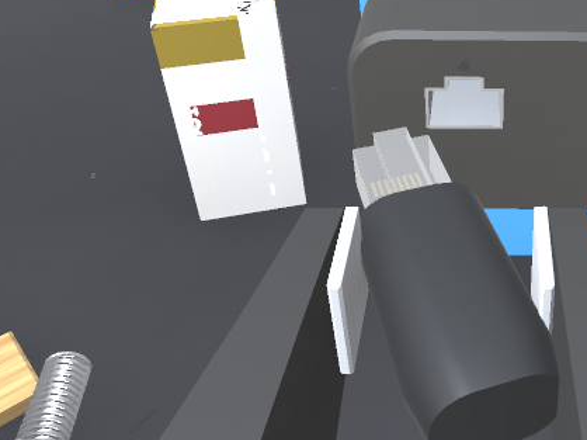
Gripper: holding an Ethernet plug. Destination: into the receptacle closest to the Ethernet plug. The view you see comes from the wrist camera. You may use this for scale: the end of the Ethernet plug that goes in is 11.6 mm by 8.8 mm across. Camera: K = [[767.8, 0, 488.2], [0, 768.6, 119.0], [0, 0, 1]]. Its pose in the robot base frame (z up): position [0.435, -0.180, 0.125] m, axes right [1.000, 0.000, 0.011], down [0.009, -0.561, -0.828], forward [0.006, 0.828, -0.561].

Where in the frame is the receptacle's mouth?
x=464, y=108
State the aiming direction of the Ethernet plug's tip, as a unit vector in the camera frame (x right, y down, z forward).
[-0.33, -0.52, 0.78]
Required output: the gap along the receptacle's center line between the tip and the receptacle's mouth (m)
0.0144
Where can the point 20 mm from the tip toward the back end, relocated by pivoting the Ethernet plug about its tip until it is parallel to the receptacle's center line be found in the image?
x=375, y=251
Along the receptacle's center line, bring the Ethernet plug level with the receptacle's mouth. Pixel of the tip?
x=400, y=107
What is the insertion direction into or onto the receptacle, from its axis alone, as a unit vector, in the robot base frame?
[0.00, 1.00, 0.00]
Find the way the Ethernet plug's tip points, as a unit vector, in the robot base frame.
[-0.33, 0.94, -0.01]
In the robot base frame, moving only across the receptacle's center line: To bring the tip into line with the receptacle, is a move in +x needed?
yes
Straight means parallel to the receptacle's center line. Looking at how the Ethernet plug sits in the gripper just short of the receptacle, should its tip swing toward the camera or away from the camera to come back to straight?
Its tip should swing 3° toward the camera.
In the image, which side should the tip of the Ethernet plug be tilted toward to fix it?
Right
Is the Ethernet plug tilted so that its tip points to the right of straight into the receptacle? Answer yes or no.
no
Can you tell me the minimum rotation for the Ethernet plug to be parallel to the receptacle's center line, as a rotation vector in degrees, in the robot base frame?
[1, 0, -19]
